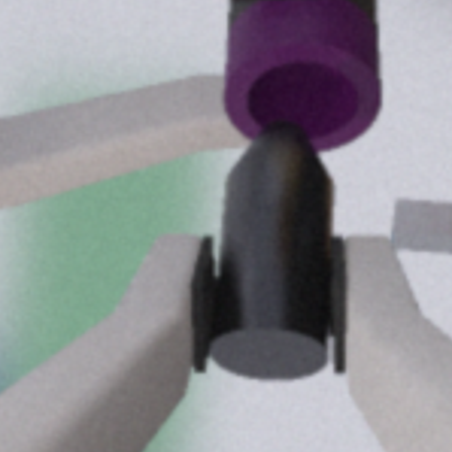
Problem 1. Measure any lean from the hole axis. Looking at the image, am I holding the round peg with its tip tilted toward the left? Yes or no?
No
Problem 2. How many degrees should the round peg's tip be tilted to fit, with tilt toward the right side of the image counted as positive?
-2°
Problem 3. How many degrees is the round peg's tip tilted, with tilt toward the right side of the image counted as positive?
2°
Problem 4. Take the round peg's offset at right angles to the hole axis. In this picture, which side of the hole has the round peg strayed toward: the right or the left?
It has strayed toward the left.
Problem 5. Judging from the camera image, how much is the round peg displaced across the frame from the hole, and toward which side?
3.2 mm toward the left
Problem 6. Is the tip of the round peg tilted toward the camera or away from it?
toward
